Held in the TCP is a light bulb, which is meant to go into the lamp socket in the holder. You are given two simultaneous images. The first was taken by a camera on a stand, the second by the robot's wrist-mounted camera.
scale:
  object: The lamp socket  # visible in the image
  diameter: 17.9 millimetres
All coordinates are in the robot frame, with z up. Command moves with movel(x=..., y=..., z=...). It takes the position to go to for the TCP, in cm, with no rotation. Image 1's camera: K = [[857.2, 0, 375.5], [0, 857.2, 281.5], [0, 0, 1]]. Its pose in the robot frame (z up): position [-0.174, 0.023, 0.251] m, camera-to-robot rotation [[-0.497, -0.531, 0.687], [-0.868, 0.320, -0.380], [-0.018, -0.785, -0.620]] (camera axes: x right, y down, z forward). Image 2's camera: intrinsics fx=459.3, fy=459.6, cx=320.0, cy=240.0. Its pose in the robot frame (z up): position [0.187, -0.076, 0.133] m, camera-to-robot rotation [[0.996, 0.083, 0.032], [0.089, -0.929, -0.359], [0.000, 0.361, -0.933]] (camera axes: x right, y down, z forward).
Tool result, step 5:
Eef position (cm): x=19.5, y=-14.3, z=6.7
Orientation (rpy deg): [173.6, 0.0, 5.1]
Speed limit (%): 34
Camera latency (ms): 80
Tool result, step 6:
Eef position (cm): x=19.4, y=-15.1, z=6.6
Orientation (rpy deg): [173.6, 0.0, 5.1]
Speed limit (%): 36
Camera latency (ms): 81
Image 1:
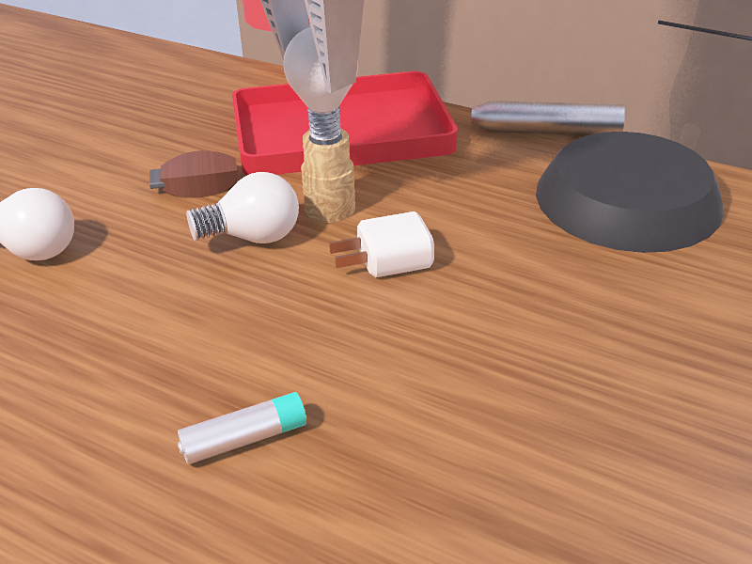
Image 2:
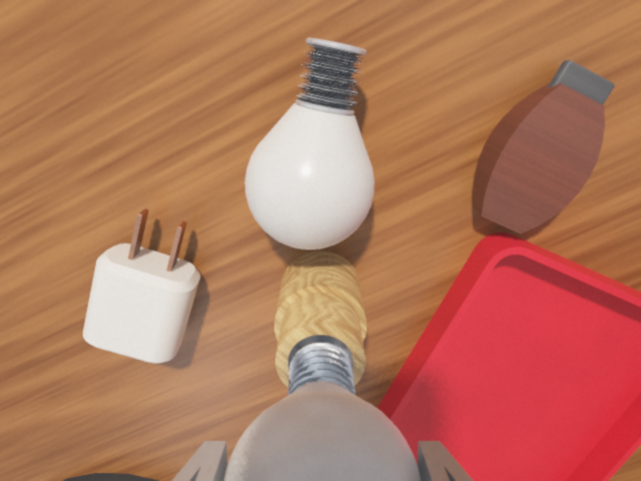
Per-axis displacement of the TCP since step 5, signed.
x=-0.1, y=-0.8, z=-0.1
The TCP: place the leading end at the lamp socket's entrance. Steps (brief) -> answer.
Now at x=19.4, y=-15.1, z=6.6
Move by x=0.0, y=0.0, z=-0.2
x: 19.4 + 0.0 = 19.4
y: -15.1 + 0.0 = -15.1
z: 6.6 - 0.2 = 6.4
Final answer: movel(x=19.4, y=-15.1, z=6.4)
